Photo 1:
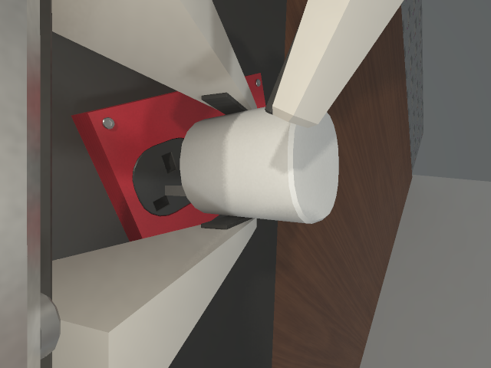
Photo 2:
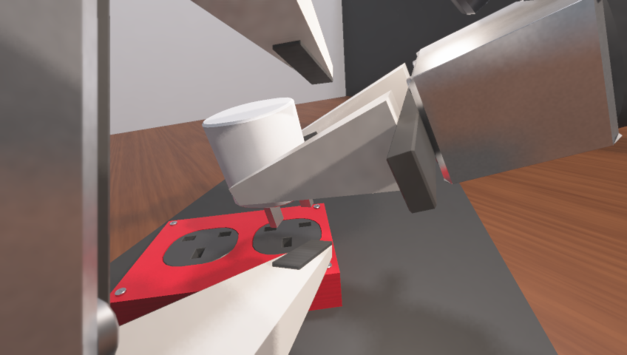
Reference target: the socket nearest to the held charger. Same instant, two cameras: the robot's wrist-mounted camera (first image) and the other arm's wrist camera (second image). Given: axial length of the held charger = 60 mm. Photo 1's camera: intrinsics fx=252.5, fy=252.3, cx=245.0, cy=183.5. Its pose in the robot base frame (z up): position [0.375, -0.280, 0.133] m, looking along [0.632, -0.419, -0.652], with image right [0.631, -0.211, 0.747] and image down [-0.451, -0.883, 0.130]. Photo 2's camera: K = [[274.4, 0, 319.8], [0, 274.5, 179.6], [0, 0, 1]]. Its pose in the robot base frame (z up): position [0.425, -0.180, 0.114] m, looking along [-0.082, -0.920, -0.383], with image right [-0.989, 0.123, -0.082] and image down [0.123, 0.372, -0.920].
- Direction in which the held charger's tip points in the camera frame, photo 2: [0.21, 0.87, 0.45]
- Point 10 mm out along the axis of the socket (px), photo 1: (185, 179)
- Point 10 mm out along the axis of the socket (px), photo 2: (285, 220)
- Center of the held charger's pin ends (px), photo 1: (190, 168)
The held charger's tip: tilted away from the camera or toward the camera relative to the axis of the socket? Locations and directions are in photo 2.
Away
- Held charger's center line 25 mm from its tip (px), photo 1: (233, 166)
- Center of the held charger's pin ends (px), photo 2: (283, 215)
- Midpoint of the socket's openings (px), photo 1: (174, 176)
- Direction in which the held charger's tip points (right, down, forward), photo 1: [-0.81, -0.01, 0.58]
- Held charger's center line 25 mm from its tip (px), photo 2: (270, 176)
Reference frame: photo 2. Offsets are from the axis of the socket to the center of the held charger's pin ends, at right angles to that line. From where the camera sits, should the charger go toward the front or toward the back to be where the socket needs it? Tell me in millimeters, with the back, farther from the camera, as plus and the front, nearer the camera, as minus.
+6 mm
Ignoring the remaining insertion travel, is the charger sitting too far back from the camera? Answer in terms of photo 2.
No.
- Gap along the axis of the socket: 17 mm
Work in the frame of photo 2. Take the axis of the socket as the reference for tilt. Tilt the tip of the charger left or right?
Left
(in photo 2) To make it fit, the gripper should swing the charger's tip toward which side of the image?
Left
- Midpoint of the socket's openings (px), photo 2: (287, 234)
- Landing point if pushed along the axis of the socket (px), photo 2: (287, 240)
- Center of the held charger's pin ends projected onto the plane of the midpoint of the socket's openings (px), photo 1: (169, 165)
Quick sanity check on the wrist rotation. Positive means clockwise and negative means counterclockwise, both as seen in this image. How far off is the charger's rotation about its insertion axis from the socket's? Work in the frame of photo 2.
25°
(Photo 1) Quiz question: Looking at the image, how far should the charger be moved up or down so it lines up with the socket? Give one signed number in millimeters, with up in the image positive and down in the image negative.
-5 mm
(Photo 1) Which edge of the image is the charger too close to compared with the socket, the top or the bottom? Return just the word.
top
